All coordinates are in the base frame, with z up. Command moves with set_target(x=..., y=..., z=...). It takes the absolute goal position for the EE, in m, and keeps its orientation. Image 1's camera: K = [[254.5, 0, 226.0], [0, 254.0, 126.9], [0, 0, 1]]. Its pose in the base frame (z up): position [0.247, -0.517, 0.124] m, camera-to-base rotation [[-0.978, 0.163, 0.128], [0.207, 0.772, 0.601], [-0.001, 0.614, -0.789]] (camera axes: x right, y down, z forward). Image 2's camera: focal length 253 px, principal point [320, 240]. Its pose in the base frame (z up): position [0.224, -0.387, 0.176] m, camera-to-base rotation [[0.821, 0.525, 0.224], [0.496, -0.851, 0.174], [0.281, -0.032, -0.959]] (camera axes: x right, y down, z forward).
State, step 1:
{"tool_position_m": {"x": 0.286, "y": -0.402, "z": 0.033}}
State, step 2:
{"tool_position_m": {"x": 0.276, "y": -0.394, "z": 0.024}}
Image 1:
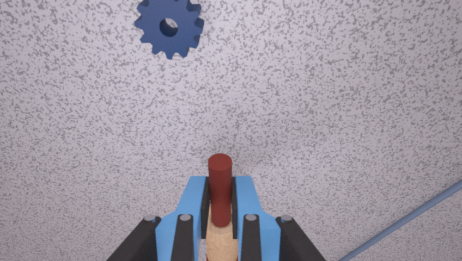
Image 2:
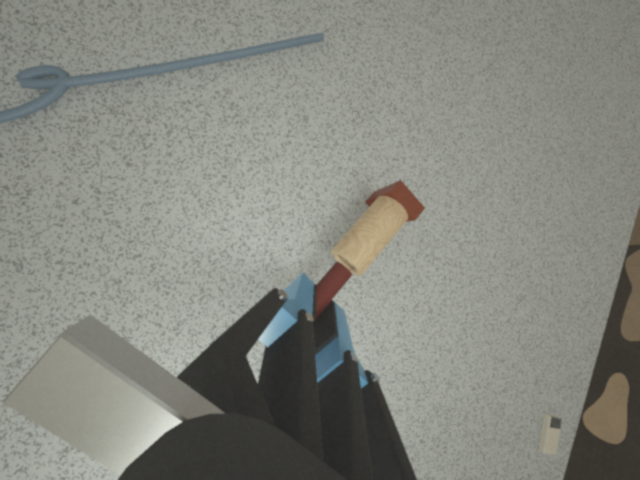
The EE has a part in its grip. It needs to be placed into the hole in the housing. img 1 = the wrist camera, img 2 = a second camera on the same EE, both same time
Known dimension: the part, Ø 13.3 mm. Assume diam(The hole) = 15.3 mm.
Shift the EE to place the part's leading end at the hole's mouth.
set_target(x=0.277, y=-0.390, z=0.021)

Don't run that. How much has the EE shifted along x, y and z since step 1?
{"x": -0.010, "y": 0.008, "z": -0.009}
